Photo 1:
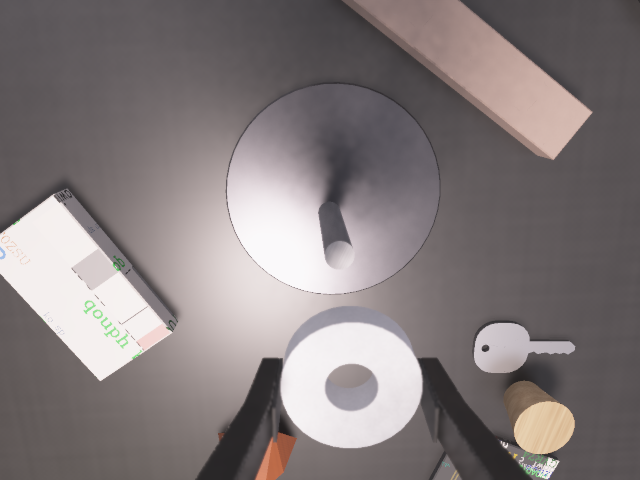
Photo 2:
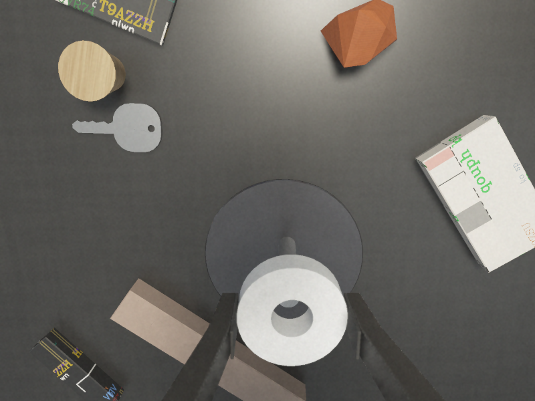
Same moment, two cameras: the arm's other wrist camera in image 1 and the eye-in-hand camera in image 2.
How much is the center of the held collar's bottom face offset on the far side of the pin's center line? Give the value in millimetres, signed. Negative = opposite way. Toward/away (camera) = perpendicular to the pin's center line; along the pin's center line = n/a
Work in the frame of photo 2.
-19.4

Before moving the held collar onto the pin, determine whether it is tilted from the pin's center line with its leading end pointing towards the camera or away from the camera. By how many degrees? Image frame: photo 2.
0 degrees

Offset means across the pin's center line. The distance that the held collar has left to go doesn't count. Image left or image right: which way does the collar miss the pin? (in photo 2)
Image right

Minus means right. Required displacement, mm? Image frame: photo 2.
0.7 mm

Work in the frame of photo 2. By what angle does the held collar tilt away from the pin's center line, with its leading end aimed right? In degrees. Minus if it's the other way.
-2
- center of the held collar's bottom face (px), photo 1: (349, 365)
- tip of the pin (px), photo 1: (339, 255)
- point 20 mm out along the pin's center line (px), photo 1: (344, 276)
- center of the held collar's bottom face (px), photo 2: (290, 301)
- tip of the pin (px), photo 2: (288, 297)
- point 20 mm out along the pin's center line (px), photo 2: (289, 322)
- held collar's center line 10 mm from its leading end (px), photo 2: (292, 317)
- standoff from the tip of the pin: 37.7 mm
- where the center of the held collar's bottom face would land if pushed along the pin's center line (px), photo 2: (288, 257)
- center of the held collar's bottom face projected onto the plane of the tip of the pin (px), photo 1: (339, 309)

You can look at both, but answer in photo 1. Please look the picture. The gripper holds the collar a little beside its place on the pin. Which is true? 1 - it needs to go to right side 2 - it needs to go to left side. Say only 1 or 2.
1

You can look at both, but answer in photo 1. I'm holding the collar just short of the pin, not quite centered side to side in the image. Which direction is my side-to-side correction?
Rightward.

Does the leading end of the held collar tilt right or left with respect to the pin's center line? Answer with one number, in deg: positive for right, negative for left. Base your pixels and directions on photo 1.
2
